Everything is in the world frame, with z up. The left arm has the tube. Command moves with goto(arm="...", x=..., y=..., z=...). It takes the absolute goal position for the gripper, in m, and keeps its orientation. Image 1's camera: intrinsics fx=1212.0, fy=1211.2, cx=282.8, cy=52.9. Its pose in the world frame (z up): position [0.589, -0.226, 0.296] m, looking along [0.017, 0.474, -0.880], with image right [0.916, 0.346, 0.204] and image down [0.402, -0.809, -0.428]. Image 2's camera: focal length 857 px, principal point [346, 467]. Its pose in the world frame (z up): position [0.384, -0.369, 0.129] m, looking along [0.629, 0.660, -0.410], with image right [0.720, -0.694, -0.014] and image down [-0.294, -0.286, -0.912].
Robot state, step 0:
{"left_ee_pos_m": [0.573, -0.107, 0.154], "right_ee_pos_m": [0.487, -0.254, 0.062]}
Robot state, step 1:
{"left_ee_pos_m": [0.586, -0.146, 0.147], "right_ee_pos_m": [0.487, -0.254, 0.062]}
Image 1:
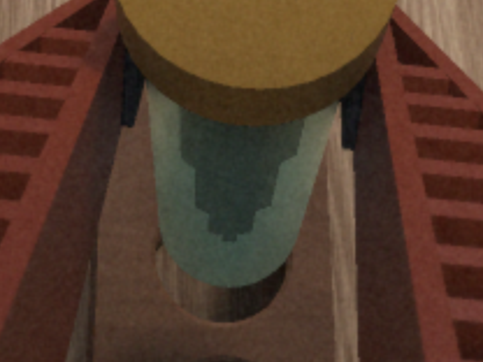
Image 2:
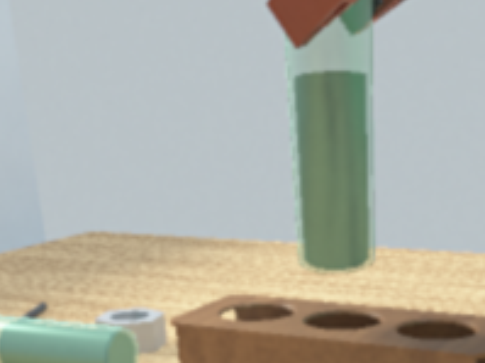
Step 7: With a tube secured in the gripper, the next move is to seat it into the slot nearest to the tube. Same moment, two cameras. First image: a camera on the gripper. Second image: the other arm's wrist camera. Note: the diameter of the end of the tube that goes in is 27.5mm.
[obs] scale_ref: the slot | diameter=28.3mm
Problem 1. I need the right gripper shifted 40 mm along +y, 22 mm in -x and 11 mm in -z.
goto(arm="right", x=0.465, y=-0.214, z=0.051)

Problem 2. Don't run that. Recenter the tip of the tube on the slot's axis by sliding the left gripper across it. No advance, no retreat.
goto(arm="left", x=0.588, y=-0.146, z=0.147)
